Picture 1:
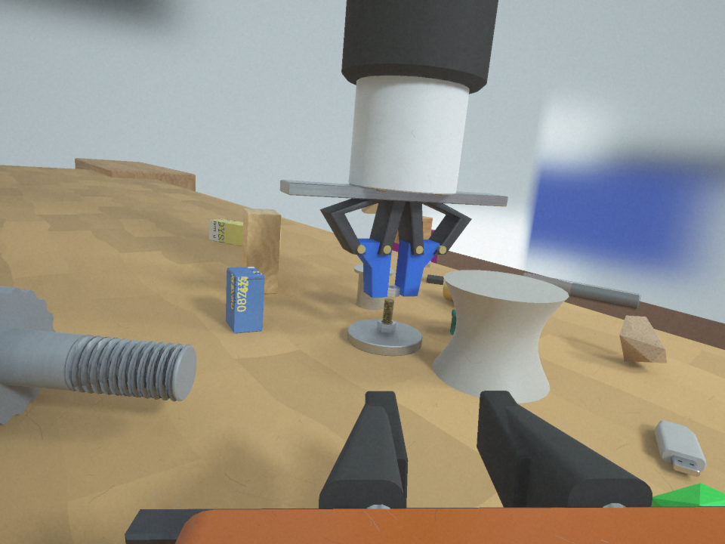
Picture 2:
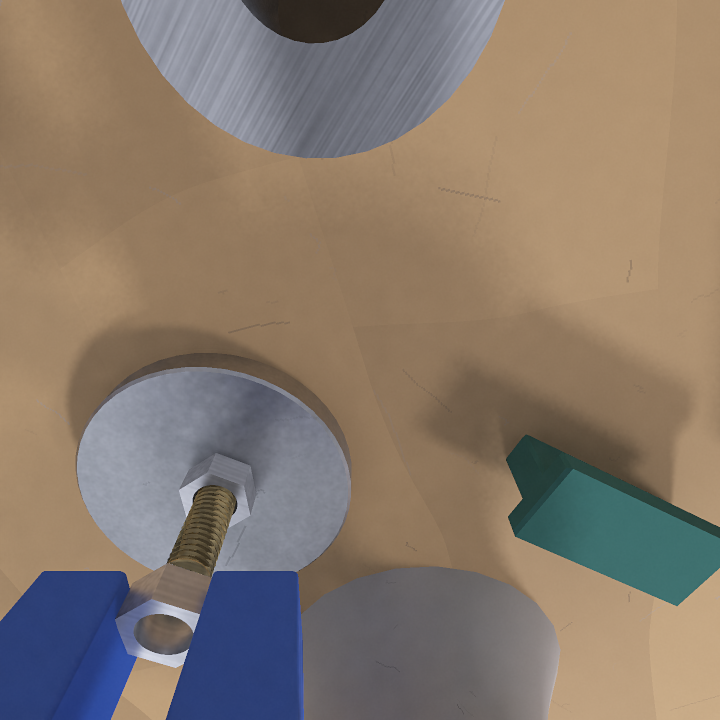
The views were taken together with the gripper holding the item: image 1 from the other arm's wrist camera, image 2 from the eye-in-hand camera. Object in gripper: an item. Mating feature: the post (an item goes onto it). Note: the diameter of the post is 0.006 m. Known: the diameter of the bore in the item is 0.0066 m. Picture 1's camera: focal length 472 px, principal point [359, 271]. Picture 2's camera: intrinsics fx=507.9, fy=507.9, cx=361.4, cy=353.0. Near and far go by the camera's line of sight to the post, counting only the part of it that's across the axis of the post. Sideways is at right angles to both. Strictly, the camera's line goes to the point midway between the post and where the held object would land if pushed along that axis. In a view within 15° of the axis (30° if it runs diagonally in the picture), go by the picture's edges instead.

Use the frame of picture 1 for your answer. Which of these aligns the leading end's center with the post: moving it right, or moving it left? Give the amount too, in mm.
0 mm
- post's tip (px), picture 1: [389, 299]
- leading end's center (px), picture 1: [389, 295]
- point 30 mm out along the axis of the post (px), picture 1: [394, 248]
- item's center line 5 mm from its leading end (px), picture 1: [390, 287]
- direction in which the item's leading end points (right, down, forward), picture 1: [-0.09, 0.97, 0.23]
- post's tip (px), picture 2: [186, 577]
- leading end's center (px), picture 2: [179, 595]
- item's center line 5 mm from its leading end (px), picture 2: [164, 634]
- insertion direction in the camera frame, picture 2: [0.00, -0.41, 0.91]
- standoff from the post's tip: 3 mm
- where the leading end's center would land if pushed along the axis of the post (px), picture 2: [186, 577]
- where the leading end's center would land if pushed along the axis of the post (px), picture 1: [389, 299]
